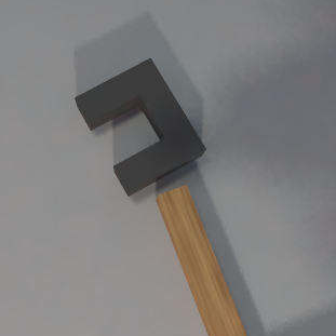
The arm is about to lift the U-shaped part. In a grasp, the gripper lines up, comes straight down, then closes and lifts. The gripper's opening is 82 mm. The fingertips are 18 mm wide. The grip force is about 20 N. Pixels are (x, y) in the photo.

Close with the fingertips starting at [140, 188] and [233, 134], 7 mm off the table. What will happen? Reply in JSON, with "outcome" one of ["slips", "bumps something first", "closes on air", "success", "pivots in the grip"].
{"outcome": "bumps something first"}
